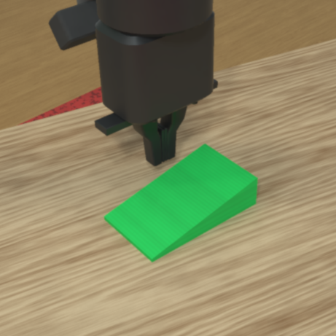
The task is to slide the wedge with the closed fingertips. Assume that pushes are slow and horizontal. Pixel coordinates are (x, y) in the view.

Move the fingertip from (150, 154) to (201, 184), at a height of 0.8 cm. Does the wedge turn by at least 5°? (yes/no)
yes
